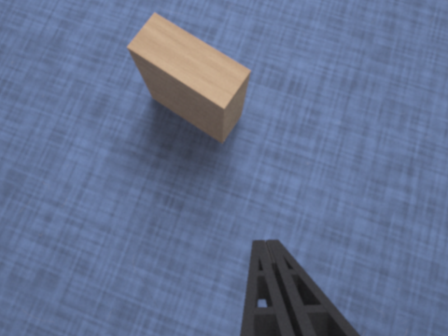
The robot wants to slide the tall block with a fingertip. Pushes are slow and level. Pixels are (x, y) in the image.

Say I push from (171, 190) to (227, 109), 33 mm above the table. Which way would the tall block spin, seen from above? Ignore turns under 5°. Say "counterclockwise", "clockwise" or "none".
counterclockwise
